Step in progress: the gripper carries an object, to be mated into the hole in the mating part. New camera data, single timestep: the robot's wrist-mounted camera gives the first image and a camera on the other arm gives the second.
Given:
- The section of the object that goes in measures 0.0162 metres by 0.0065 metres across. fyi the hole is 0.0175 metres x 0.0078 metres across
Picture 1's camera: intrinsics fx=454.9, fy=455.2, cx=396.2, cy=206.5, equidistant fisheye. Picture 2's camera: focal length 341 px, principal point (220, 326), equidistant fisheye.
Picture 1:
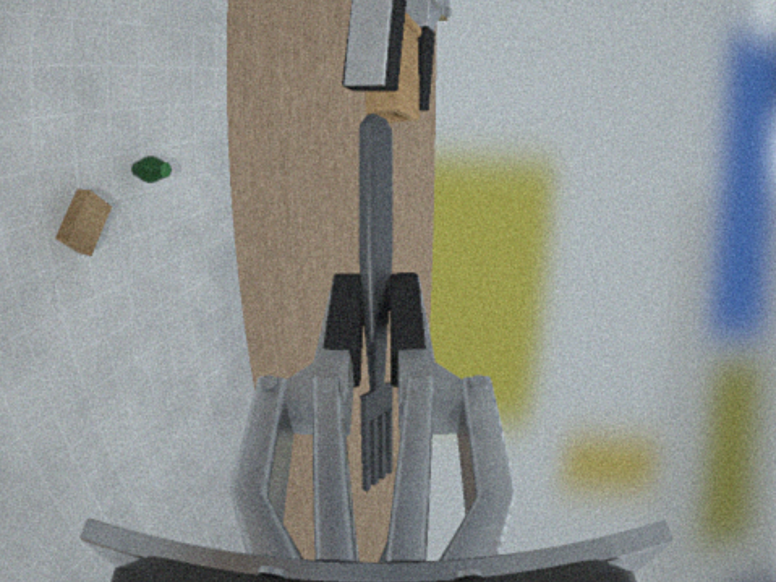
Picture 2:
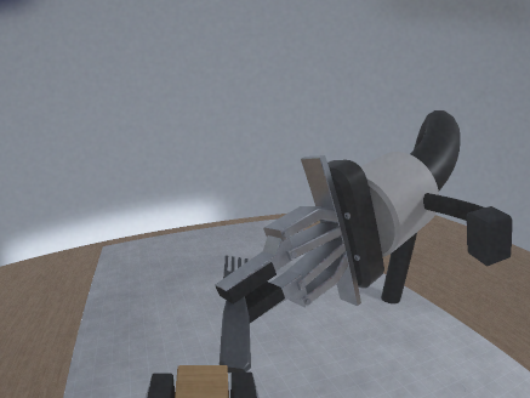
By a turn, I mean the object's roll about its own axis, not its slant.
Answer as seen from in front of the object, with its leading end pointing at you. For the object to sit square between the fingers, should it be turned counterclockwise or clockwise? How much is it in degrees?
counterclockwise, 30.3°
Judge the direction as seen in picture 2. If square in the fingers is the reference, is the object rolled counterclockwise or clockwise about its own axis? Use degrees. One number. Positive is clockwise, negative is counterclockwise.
30.3
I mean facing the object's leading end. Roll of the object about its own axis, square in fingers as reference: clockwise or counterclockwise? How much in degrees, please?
clockwise, 30.3°
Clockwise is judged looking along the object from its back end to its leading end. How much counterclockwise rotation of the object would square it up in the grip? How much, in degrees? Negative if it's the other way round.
-30.3
